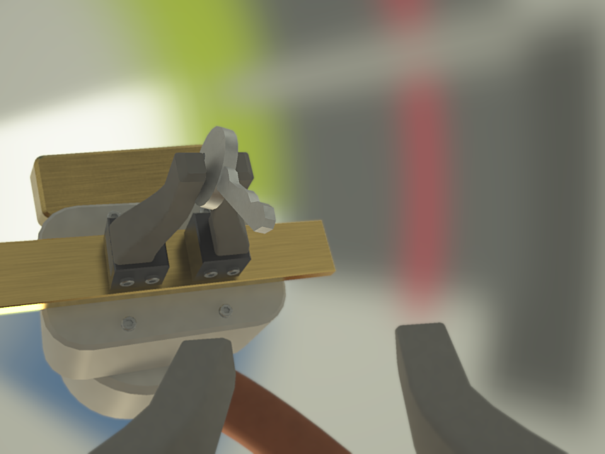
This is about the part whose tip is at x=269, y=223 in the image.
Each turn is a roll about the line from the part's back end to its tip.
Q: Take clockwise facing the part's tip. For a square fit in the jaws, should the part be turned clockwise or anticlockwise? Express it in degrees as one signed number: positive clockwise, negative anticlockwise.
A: -15.7
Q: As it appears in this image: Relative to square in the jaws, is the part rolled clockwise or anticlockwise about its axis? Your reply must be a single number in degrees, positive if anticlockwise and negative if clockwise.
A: -15.7
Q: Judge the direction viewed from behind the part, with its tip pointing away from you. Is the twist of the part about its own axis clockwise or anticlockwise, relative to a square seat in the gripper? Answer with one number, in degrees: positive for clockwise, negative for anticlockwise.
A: -15.7
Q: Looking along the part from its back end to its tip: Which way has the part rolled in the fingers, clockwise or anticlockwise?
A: Anticlockwise
